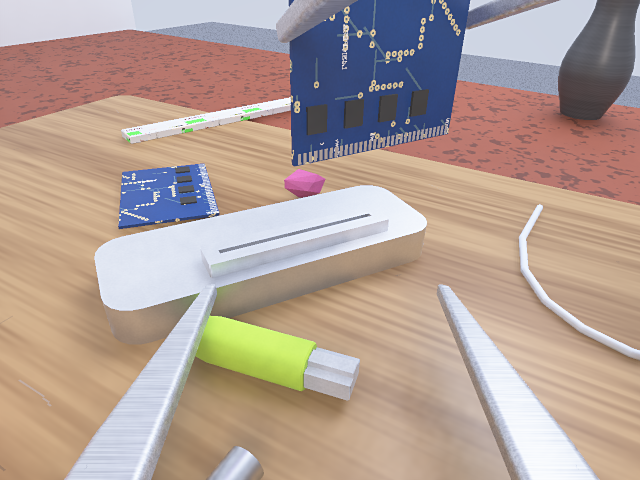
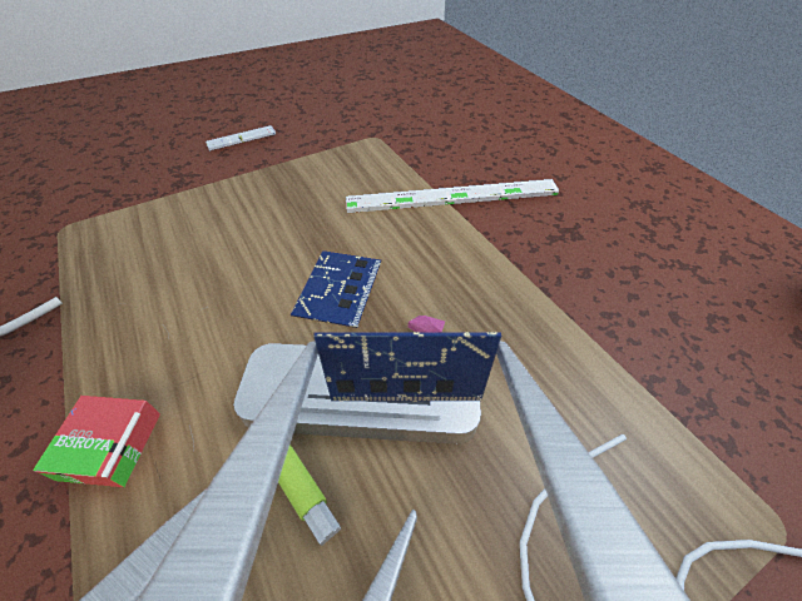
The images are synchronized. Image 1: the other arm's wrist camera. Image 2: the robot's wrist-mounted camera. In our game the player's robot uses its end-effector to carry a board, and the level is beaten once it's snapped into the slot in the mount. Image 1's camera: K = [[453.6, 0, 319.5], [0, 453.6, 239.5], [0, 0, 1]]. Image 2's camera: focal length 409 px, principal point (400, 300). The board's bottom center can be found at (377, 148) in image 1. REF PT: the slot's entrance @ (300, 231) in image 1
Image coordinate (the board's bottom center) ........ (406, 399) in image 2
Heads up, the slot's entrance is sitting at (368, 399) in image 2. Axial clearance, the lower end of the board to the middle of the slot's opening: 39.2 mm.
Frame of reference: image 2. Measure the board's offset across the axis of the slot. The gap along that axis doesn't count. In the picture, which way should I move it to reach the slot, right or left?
left

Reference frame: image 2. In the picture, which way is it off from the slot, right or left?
right

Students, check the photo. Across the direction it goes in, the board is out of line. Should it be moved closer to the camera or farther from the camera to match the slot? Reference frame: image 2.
Farther

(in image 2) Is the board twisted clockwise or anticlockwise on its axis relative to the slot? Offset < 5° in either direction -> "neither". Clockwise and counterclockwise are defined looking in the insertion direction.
neither

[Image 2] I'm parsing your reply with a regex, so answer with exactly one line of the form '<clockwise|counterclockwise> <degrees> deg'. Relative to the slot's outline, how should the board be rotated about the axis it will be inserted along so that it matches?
clockwise 4 deg

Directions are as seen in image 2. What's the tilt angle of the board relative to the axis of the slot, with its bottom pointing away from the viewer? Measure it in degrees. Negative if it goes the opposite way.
-1

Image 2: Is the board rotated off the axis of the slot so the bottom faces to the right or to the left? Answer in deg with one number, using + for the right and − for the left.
0

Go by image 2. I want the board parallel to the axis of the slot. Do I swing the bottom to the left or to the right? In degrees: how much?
0°
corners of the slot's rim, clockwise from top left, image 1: (219, 249), (367, 213), (370, 216), (221, 253)
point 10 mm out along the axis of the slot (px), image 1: (300, 210)
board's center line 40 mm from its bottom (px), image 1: (387, 24)
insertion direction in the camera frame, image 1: [-0.02, 0.84, 0.54]
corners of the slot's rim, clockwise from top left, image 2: (309, 394), (429, 401), (429, 405), (308, 398)
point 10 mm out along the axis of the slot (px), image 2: (367, 391)
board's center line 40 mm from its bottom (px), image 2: (407, 349)
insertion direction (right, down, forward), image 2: [0.00, 0.64, 0.77]
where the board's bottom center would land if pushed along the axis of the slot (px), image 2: (405, 433)
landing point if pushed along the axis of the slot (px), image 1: (368, 240)

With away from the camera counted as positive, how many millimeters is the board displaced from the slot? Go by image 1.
-4.6 mm

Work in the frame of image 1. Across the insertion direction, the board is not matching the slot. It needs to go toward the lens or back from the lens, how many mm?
Back from the lens, 4.6 mm.
